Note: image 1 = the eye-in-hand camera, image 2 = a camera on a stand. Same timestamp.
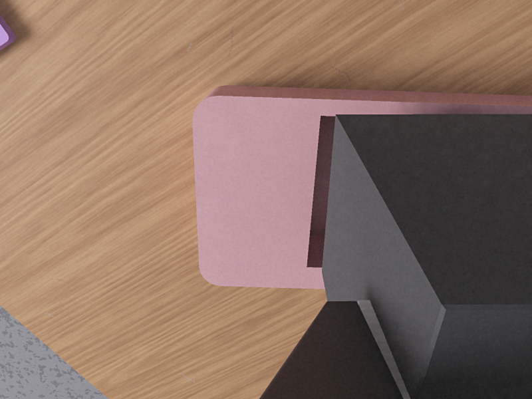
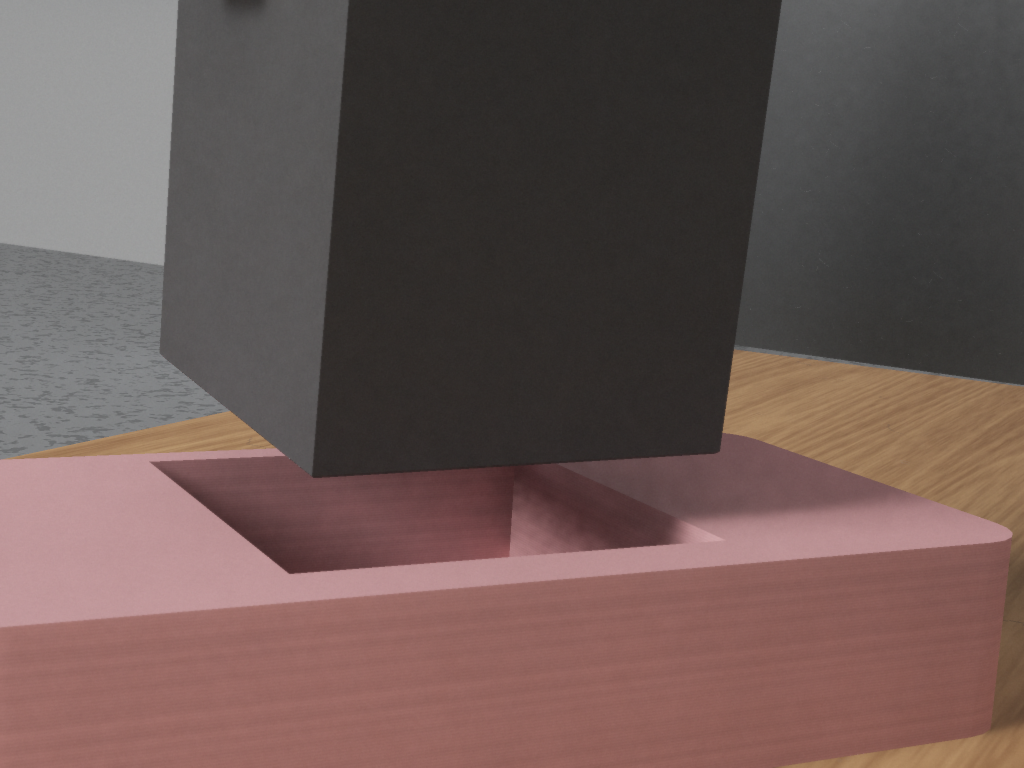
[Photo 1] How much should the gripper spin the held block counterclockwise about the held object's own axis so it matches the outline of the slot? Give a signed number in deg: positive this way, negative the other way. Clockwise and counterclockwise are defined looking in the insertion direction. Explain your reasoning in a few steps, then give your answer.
Across its leading end, its midline runs from [327, 201] to [506, 201]
Matched to the slot, that would run from [327, 198] to [505, 204]
So it's rolled about 2° counterclockwise
Answer: -2
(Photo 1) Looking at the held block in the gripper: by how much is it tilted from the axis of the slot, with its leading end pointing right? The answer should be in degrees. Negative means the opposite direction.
0
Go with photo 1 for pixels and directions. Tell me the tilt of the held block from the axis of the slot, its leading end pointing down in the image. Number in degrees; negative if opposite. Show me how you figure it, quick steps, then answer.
Leading end at [416, 201]
50 mm back along its center line: [506, 326]
If it were straight, that would be at [513, 309]
The difference has a component of 19.2 px down in the image
At about 4.31 px/mm, that's 19.2 / 4.31 = 4.5 mm
Its tail end leans asin(4.5 / 50) = 5° that way, so its leading end points up in the image
Answer: -5
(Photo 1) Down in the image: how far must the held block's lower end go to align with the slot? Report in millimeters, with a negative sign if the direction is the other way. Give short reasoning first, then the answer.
Leading end at [416, 201], slot at [394, 200]
Gap along the axis ≈ 11.7 mm
Pushed straight in, it lands at [404, 187]
Its miss has a component of 13.5 px up in the image
Scale that way ≈ 2.71 px/mm
Offset = 13.5 / 2.71 = 5.0 mm
Answer: +5.0
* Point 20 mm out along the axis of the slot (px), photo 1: [415, 228]
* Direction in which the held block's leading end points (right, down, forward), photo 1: [0.01, -0.48, 0.88]
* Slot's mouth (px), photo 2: [422, 498]
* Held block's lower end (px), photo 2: [427, 403]
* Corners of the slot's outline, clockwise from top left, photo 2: [149, 461], [516, 445], [726, 540], [289, 574]
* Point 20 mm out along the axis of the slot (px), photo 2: [430, 347]
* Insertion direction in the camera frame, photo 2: [-0.06, 0.98, 0.16]
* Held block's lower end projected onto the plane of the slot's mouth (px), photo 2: [422, 489]
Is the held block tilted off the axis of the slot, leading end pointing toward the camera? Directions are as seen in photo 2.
No
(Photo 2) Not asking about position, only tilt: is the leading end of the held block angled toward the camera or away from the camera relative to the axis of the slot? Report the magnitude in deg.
5 deg away
